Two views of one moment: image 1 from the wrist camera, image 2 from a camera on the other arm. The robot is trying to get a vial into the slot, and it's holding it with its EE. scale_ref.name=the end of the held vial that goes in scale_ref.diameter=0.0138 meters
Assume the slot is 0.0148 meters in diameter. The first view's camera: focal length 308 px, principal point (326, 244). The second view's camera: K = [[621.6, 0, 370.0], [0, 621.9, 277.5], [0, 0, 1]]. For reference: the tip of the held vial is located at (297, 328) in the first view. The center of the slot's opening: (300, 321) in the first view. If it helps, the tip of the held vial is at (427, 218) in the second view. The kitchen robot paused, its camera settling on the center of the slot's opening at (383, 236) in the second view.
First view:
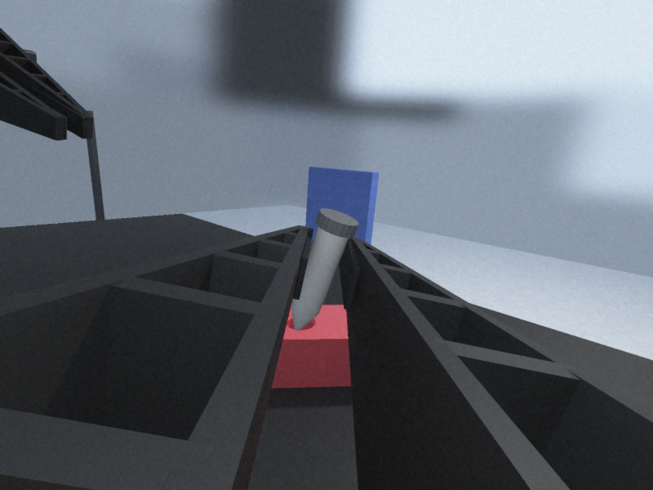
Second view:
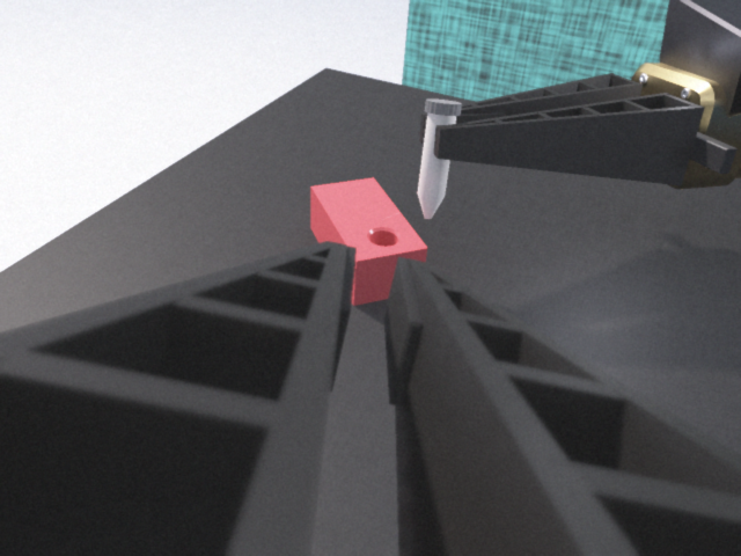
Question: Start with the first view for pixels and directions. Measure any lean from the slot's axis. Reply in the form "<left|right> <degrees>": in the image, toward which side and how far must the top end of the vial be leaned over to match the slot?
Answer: left 15
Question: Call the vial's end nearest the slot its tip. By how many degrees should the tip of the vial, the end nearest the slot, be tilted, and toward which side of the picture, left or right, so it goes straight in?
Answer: 15° to the right
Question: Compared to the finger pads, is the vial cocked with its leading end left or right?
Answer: left
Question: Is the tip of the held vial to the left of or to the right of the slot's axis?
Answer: left
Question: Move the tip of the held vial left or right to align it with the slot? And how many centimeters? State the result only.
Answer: right, 0.1 cm
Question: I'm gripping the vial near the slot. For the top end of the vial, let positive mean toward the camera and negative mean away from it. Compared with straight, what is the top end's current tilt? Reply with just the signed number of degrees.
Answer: 7
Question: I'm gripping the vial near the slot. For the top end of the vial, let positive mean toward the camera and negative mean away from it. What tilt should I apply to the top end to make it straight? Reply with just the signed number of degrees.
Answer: -7
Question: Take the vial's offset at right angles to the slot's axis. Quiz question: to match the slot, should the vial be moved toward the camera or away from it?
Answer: Away from it
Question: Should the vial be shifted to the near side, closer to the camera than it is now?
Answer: No
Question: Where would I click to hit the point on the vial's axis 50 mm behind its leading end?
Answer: (332, 234)
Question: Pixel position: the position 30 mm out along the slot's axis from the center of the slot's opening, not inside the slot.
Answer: (303, 270)
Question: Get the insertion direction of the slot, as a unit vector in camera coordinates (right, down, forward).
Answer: [-0.08, 0.96, 0.26]
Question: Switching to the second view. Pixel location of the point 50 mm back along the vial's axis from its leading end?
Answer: (441, 118)
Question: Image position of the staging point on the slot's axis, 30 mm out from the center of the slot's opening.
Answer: (388, 185)
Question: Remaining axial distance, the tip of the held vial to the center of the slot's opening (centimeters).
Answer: 0.9 cm
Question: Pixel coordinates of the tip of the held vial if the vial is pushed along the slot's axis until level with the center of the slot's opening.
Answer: (425, 232)
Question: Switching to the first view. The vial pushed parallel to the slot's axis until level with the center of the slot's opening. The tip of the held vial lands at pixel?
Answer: (296, 345)
